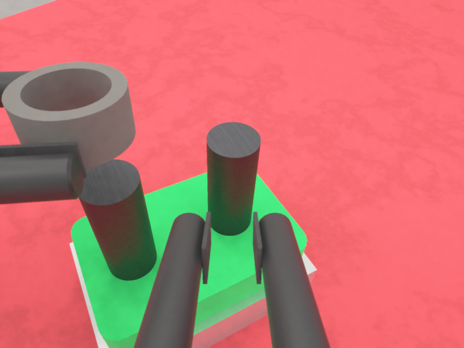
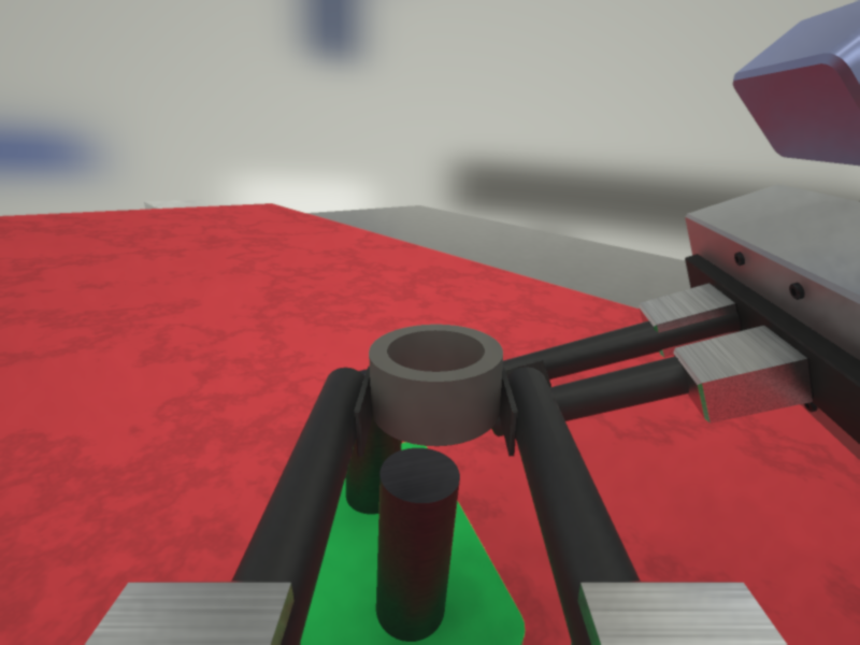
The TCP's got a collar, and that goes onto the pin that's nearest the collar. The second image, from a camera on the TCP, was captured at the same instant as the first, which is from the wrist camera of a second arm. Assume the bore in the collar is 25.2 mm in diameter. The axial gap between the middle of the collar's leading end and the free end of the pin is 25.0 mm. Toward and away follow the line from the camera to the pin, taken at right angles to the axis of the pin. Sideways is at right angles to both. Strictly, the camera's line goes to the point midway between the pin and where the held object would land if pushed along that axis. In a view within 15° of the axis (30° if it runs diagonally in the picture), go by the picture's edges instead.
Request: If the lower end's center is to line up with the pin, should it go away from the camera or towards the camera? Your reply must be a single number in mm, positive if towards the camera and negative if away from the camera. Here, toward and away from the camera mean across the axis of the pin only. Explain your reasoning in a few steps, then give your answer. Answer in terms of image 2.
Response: Image 2: lower end at (435, 407), pin at (420, 473)
Image 1: lower end at (81, 136), pin at (108, 180)
Let g be the gap along the axis, d the offset away from image 2's camera, and s the offset to the right in image 2
s ≈ 3.0 mm
In image 2 it looks 17.1 mm out along the axis: 0.76 g + 0.65 d - 0.01 s = 17.1
In image 1 it looks -3.6 mm across the axis (right is positive): 0.94 d - 0.33 s = -3.6
Solving: g = 24.9 mm, d = -2.8 mm
So: -2.8
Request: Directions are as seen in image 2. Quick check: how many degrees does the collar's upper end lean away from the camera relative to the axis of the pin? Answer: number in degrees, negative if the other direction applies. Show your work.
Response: Lower end at (435, 407)
10 mm back along its center line: (435, 375)
If it were straight, that would be at (438, 375)
The difference has a component of 0.2 px away from the camera
At about 1.84 px/mm, that's 0.2 / 1.84 = 0.1 mm
Its upper end leans asin(0.1 / 10) = 1° that way, so its lower end points towards the camera
So: +1
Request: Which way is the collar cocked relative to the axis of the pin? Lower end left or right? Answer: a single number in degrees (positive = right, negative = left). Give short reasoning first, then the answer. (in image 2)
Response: Lower end at (435, 407)
10 mm back along its center line: (435, 375)
If it were straight, that would be at (438, 375)
The difference has a component of 2.7 px left
At about 3.78 px/mm, that's 2.7 / 3.78 = 0.7 mm
Its upper end leans asin(0.7 / 10) = 4° that way, so its lower end points right
So: +4
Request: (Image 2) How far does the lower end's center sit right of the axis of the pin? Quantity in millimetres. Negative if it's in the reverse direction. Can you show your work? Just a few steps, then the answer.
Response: Lower end at (435, 407), pin at (420, 473)
Gap along the axis ≈ 25.0 mm
Pushed straight on, it lands at (429, 480)
Its miss has a component of 10.1 px right
Scale that way ≈ 3.37 px/mm
Offset = 10.1 / 3.37 = 3.0 mm
So: +3.0
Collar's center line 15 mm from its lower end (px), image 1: (69, 95)
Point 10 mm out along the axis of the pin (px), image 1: (102, 162)
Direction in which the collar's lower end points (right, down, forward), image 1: [-0.04, 0.74, 0.67]
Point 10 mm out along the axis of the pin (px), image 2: (422, 445)
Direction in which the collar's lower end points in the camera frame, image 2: [0.00, 0.93, 0.36]
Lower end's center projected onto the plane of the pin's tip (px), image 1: (99, 187)
